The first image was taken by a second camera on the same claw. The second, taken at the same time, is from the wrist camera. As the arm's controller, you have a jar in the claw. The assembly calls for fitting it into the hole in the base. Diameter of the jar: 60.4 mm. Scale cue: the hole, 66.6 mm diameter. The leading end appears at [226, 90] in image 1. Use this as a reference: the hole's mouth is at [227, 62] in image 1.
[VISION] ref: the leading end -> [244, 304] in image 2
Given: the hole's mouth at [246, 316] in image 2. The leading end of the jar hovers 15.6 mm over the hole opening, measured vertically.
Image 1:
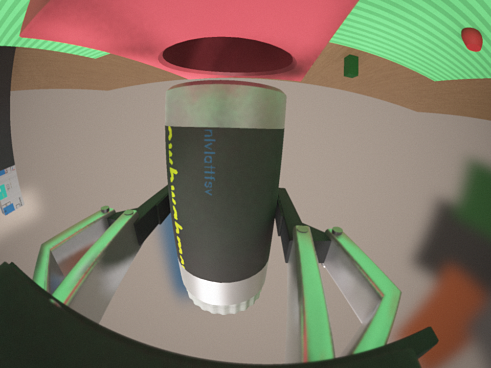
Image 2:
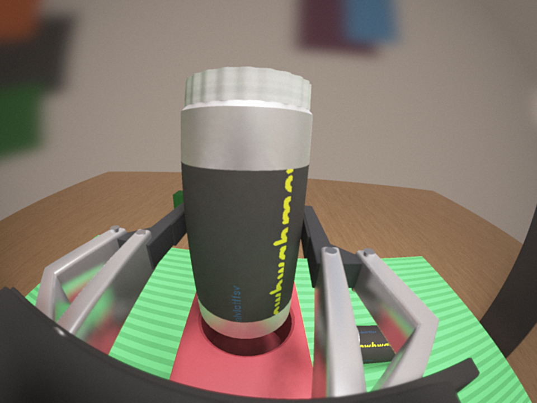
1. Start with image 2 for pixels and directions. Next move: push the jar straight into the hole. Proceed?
Yes. It's lined up and straight, so push it straight in.
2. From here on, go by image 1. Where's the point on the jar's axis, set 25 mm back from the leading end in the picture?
[224, 137]
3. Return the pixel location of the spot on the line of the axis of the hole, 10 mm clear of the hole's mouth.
[226, 80]
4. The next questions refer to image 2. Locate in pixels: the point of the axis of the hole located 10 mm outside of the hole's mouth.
[246, 307]
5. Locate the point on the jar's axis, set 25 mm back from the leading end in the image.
[244, 276]
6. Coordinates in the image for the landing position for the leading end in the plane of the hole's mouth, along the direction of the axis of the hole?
[245, 318]
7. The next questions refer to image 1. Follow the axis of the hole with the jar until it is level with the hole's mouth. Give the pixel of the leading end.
[228, 61]
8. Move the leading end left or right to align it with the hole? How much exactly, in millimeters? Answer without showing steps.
0.4 mm left
